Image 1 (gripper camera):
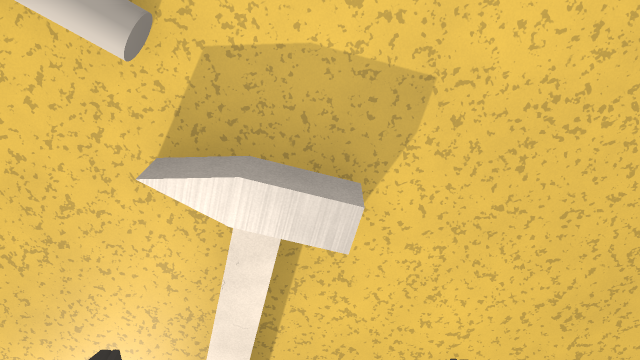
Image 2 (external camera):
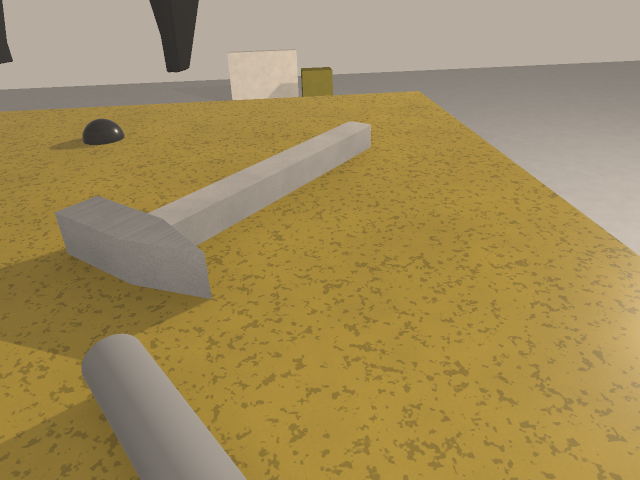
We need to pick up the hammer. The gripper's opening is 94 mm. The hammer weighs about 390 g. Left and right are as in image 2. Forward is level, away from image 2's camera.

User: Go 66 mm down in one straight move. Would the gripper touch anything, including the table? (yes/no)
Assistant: no
